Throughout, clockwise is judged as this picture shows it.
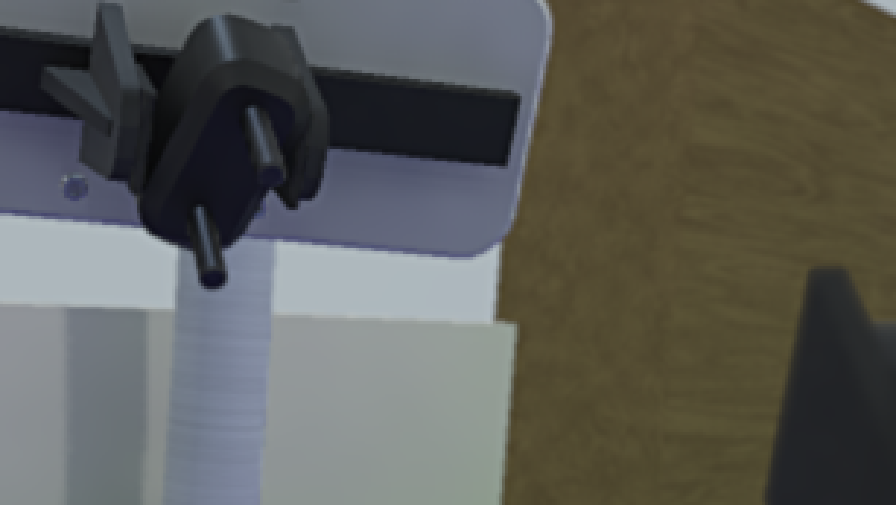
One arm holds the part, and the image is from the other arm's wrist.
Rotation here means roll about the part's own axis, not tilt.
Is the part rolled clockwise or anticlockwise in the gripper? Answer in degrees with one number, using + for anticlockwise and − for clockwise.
-16
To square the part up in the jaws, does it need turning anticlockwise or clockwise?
Anticlockwise
